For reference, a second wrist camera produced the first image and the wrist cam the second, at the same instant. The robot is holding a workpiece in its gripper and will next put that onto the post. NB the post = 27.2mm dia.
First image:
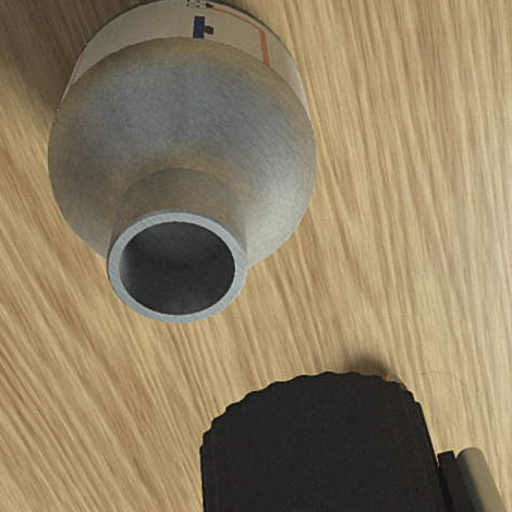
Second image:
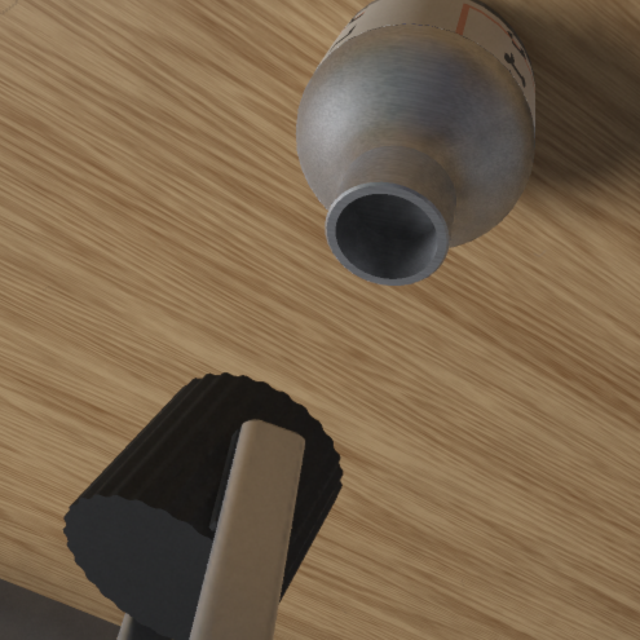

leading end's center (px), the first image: [313, 439]
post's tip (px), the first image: [177, 269]
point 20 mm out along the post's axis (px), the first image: [172, 337]
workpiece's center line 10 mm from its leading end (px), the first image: [324, 502]
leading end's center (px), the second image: [256, 448]
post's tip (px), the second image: [386, 238]
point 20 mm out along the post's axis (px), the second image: [368, 297]
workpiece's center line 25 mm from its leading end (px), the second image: [169, 567]
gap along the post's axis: 4.6 cm
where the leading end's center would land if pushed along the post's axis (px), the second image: [320, 287]
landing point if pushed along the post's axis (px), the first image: [291, 263]

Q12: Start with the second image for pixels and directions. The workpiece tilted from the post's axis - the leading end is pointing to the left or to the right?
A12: right

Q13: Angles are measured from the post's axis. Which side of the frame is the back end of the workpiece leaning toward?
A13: Left

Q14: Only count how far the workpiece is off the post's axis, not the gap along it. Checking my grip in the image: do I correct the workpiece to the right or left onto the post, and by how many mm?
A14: Right, 10 mm

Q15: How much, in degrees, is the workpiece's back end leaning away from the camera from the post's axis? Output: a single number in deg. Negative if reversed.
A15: -2

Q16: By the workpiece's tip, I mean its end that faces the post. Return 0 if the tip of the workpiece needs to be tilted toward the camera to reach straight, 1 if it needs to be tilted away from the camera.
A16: 0

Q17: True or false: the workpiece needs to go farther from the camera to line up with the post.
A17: False
